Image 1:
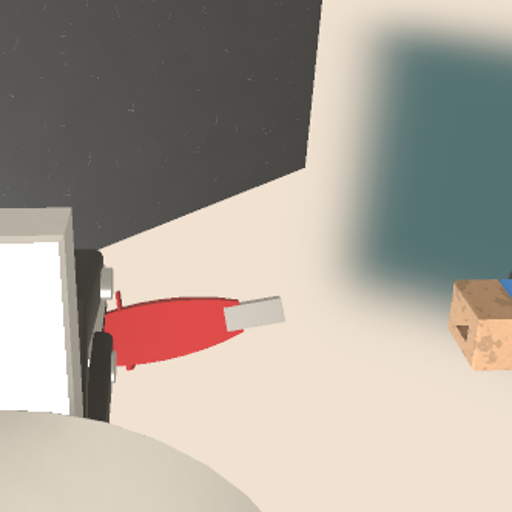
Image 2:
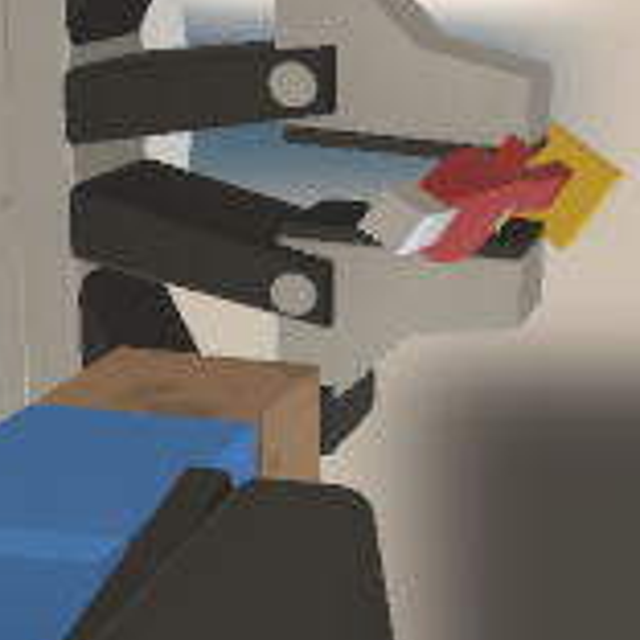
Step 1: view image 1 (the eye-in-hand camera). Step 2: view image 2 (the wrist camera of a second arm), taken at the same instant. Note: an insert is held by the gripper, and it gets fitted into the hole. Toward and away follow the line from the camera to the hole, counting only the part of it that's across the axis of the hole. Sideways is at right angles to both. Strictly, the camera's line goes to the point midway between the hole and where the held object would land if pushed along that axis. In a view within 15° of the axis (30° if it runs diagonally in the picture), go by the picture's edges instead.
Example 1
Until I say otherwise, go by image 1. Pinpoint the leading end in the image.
[282, 308]

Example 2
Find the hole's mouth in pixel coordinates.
[462, 324]

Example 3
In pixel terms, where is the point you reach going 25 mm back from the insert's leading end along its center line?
[149, 330]

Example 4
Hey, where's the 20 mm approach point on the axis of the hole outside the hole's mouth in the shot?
[358, 325]

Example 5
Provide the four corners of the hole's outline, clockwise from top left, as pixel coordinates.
[458, 305], [469, 322], [466, 343], [455, 325]

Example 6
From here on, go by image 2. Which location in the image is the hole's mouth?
[224, 442]

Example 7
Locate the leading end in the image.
[392, 221]

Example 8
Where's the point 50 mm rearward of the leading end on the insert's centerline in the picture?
[518, 192]

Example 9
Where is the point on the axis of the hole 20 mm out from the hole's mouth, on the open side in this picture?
[342, 338]

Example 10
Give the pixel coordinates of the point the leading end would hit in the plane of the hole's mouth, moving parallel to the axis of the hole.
[203, 359]

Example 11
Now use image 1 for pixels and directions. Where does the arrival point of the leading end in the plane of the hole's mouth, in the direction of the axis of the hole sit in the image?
[468, 305]

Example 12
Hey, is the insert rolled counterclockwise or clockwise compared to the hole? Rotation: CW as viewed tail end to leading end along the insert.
Counterclockwise

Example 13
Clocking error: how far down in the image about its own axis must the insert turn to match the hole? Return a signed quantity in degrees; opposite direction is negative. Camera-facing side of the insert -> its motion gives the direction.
31

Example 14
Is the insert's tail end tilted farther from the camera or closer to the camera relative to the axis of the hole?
Farther

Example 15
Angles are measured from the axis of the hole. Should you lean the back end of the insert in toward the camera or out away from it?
toward

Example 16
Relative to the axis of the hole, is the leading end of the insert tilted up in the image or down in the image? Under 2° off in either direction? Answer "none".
Up

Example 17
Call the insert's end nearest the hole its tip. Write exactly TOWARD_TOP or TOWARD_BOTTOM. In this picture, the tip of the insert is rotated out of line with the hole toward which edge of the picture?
TOWARD_TOP

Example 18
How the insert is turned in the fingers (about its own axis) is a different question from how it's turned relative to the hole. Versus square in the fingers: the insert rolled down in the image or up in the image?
Up

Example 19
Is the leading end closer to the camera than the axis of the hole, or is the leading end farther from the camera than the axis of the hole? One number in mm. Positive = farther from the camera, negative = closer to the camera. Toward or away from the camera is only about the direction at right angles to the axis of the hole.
-4

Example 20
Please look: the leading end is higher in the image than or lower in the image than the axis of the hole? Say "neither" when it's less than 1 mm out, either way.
Higher
